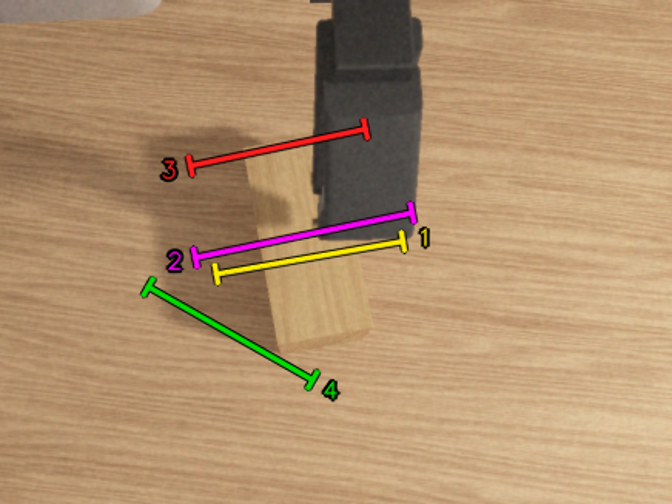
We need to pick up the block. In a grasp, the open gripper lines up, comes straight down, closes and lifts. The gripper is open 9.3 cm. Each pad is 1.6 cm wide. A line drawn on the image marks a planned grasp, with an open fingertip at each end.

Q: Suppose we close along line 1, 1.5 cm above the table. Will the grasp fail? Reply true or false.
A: false
